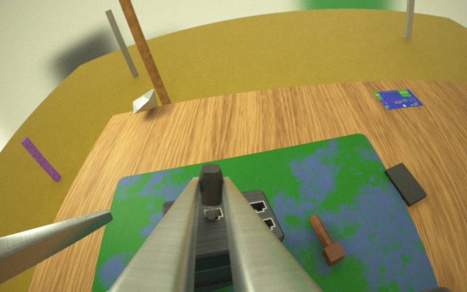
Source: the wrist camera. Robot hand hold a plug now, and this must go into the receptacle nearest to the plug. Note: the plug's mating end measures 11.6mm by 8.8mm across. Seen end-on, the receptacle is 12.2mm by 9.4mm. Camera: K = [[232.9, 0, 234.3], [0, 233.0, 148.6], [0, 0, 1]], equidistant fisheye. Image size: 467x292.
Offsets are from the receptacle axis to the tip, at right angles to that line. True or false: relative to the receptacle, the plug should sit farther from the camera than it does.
True

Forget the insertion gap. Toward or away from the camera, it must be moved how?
Away from the camera

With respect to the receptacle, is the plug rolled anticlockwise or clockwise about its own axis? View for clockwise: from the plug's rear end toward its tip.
Clockwise

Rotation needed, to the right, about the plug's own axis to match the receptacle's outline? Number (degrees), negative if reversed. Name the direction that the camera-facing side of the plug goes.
12.5

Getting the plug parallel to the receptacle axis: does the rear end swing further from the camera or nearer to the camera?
Nearer

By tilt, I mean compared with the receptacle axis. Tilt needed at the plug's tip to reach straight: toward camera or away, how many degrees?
Away, 4.4°
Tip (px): (211, 213)
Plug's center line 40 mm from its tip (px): (211, 174)
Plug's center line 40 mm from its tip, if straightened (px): (215, 178)
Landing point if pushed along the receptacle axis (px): (211, 215)
